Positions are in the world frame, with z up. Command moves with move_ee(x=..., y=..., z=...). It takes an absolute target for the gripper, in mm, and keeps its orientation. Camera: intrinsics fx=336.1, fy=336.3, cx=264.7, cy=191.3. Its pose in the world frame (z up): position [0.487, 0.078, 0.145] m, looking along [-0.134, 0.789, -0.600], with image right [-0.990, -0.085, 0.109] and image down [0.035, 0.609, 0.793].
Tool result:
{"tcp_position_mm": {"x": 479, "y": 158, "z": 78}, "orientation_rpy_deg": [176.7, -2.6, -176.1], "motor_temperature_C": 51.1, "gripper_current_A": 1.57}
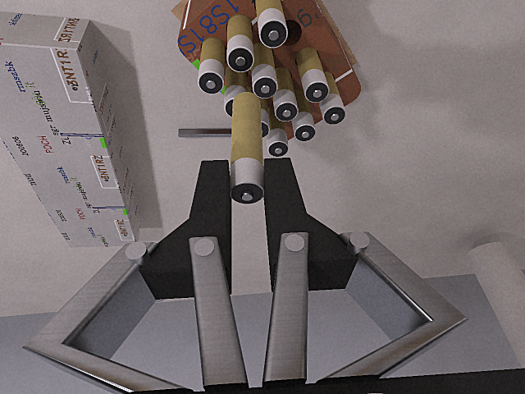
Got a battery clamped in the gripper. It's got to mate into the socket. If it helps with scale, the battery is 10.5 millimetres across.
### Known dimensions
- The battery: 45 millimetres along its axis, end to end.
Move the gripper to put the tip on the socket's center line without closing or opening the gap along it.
move_ee(x=459, y=150, z=79)
